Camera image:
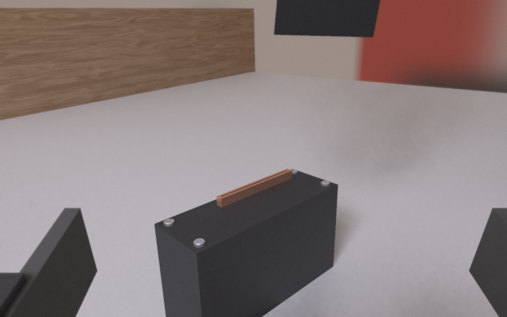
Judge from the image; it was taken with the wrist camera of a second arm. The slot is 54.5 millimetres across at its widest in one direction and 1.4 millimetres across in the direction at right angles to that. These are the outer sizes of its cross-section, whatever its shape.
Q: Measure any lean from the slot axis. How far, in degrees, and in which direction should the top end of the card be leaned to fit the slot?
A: 6° to the left

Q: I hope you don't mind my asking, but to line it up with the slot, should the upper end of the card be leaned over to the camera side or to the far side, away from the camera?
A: Far side

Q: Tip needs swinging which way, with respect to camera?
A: Toward the camera.

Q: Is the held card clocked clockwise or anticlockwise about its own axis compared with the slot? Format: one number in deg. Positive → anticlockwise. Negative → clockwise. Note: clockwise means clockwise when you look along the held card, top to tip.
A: -21

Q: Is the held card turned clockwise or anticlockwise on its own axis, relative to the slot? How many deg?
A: Clockwise, 21 deg

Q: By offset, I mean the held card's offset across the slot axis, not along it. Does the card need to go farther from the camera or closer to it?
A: Farther from the camera, by 16.5 mm.

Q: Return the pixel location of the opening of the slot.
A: [257, 182]

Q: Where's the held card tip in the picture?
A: [326, 36]

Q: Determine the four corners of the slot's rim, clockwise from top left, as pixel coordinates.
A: [221, 195], [286, 170], [288, 170], [223, 196]

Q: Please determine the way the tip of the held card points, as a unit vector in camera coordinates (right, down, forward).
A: [-0.07, 0.91, 0.41]

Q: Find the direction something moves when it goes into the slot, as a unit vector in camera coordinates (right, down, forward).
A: [0.02, 0.94, 0.34]

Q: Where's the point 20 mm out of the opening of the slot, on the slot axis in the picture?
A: [256, 150]

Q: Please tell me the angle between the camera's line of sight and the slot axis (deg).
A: 66 deg

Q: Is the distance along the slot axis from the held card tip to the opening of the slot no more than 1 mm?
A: No

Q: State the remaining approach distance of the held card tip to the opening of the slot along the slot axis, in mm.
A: 82.7 mm

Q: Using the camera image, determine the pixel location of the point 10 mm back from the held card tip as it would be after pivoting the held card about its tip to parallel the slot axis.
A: [327, 13]

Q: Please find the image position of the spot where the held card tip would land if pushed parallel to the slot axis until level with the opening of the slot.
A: [319, 195]
